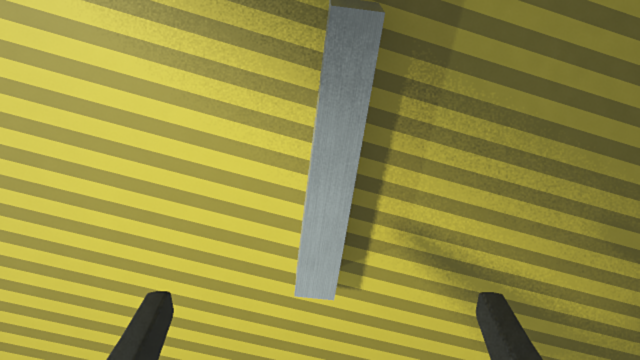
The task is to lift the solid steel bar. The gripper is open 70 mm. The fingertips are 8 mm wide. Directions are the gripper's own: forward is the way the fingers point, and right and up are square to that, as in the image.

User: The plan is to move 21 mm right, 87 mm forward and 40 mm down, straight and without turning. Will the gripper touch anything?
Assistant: No

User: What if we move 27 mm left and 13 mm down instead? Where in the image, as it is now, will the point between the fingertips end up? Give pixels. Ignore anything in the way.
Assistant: (212, 344)
